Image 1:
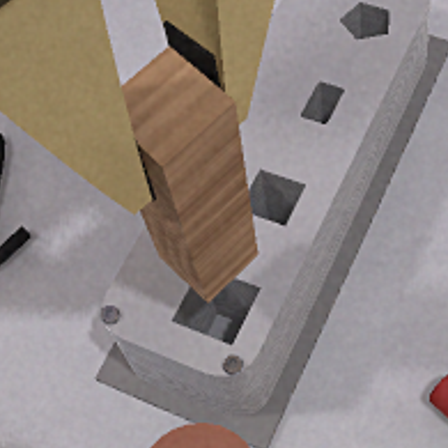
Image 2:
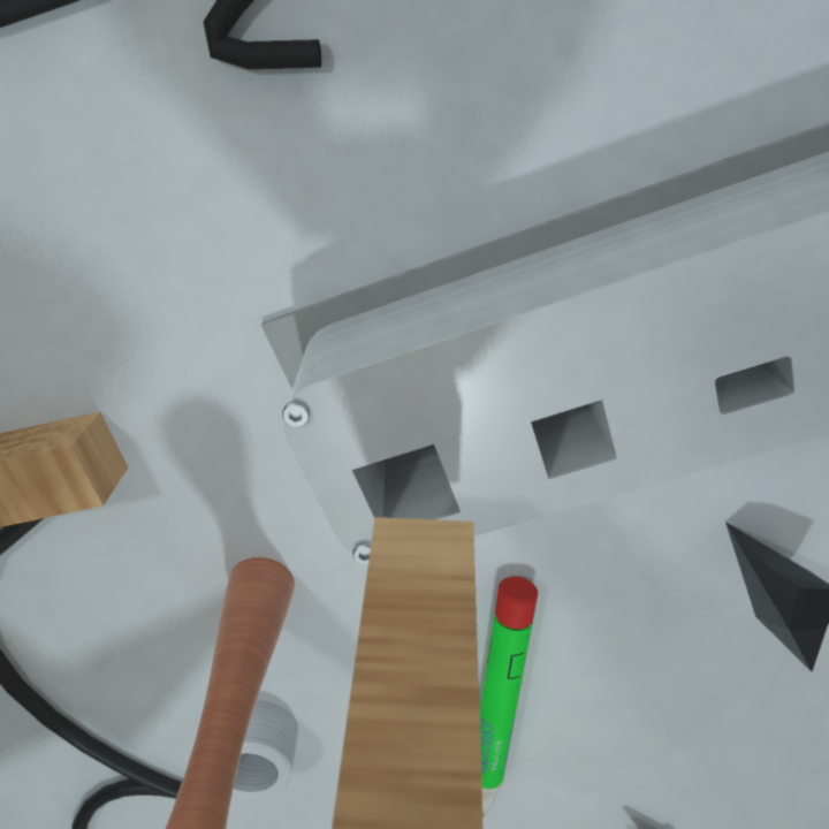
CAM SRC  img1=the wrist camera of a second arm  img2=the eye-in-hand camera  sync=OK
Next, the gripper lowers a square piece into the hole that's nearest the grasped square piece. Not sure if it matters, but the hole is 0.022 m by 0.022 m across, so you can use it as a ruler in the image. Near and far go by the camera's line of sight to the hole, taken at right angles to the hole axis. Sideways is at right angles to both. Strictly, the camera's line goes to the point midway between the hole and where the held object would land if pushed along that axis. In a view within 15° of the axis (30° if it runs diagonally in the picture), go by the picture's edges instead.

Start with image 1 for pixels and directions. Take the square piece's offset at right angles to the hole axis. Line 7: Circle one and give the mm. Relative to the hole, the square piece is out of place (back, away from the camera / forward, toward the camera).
Back, away from the camera, 3 mm
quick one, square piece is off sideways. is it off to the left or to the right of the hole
to the right
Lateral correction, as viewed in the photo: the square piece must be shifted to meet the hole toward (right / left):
Left
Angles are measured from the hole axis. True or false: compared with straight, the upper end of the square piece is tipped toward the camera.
True
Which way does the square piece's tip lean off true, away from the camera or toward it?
Away
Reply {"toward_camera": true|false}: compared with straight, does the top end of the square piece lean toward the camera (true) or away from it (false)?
{"toward_camera": true}
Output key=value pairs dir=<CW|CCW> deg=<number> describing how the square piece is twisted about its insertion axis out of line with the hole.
dir=CW deg=20
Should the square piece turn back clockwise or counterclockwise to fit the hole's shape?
counterclockwise
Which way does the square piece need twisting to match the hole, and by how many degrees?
Counterclockwise, 20°
